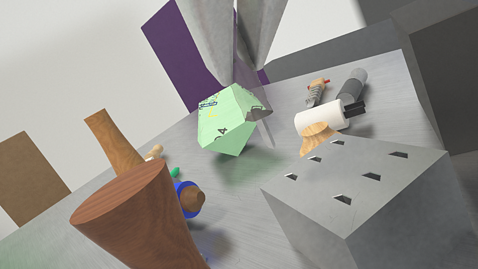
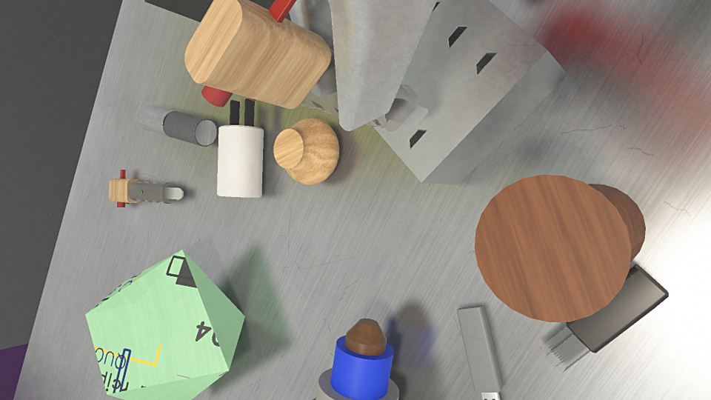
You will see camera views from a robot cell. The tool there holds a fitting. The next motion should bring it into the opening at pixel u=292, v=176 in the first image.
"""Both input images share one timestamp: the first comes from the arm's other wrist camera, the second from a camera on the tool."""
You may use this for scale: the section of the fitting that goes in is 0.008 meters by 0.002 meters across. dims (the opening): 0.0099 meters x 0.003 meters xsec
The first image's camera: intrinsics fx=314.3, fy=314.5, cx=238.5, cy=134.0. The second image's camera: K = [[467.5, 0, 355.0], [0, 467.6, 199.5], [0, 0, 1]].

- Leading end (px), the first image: [272, 147]
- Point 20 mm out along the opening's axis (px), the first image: [275, 142]
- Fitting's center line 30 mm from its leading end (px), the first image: [245, 84]
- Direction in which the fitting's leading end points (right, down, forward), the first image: [0.40, 0.88, 0.27]
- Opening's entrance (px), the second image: [415, 137]
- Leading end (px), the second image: [420, 117]
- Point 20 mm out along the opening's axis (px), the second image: [390, 131]
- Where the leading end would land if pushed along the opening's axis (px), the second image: [448, 126]
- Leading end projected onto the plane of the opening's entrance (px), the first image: [294, 191]
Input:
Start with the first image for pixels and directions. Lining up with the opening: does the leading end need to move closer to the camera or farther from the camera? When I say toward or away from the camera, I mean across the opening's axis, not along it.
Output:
Farther
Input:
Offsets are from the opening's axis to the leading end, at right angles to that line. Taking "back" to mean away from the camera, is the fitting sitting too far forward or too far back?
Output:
too far forward
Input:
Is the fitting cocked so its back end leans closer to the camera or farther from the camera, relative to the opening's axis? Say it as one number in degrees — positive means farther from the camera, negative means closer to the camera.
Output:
1
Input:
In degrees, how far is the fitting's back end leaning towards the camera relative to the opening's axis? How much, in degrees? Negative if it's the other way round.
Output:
-1
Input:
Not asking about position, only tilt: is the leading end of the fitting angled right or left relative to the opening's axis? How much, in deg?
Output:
Left, 3°
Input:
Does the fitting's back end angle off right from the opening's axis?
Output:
Yes
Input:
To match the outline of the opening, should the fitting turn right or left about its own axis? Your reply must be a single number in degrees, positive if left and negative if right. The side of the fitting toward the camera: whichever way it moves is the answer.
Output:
-1
